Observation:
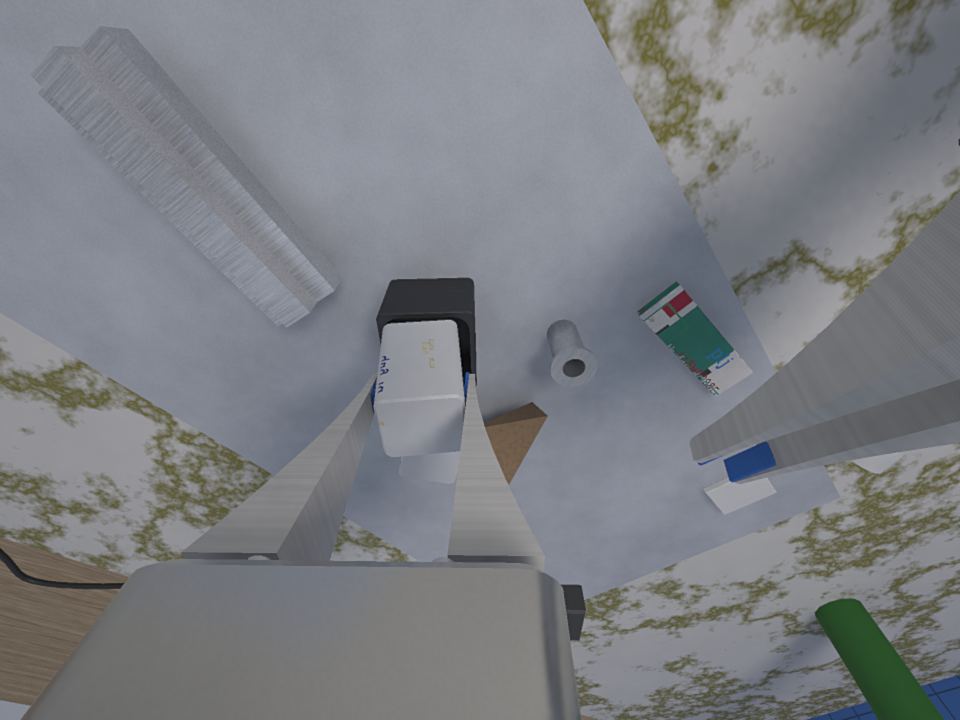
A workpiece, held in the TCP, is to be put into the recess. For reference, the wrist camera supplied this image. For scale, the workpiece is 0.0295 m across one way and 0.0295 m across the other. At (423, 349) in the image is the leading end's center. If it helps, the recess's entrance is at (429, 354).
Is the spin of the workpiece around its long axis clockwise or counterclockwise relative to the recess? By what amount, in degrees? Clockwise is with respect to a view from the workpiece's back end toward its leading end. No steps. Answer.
Clockwise, 0.3°

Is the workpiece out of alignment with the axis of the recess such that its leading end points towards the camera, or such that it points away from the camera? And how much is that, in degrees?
Towards, 4.8°

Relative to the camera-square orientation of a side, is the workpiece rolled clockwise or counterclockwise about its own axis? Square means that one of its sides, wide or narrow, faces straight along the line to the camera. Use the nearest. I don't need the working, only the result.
Counterclockwise

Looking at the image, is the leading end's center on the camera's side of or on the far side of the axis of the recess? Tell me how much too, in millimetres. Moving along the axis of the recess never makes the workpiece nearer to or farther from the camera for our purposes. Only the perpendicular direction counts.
Camera's side, 4.8 mm

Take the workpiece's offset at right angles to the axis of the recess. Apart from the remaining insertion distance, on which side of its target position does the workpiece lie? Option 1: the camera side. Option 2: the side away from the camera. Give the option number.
1

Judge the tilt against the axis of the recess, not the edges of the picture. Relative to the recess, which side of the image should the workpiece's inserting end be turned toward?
Right
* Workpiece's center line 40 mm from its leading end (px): (422, 421)
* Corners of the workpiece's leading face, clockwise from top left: (384, 324), (454, 320), (457, 372), (393, 376)
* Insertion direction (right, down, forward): [-0.03, -0.57, 0.82]
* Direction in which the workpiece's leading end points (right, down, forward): [-0.11, -0.65, 0.75]
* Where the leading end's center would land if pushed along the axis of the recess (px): (423, 344)
